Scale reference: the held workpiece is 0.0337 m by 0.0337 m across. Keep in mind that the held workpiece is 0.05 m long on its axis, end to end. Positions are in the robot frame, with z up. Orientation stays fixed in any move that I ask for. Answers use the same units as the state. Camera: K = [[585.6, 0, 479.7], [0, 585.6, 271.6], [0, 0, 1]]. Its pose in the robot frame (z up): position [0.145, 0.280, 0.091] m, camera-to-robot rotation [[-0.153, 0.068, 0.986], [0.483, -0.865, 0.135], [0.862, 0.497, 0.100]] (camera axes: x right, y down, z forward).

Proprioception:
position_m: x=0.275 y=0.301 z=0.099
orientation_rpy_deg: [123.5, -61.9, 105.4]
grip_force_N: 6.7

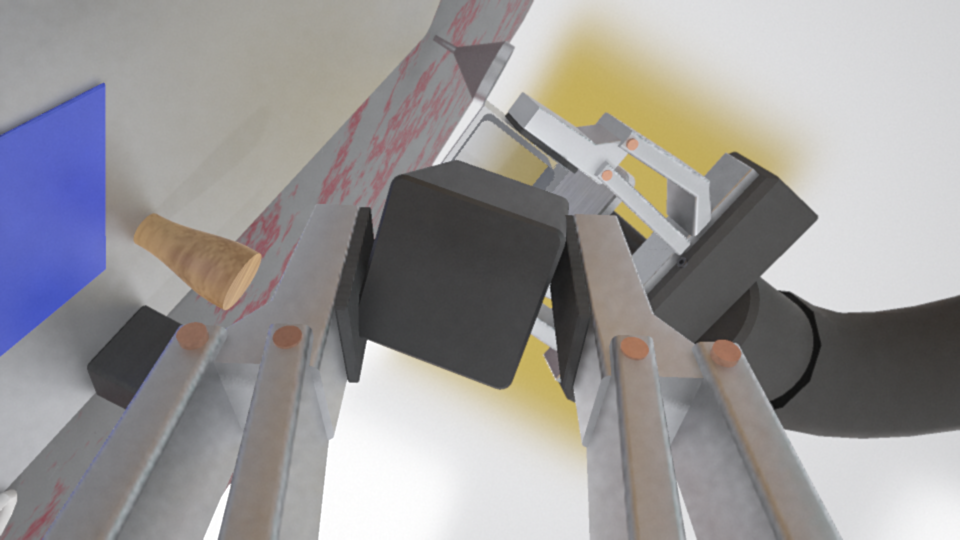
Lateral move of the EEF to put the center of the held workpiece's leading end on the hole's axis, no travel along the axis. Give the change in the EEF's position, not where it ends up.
x=0.000 y=0.000 z=0.000

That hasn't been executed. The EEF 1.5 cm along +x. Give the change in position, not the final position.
x=0.015 y=0.000 z=0.000
